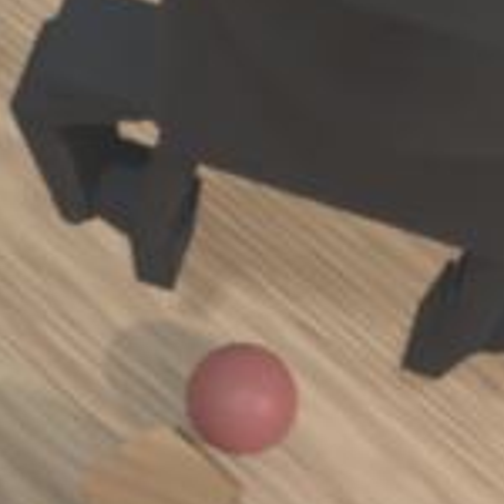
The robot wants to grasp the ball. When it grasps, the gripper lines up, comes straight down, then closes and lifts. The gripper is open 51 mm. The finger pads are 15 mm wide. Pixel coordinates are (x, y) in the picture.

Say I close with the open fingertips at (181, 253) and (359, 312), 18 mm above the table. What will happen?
The fingers miss it, and close on air.
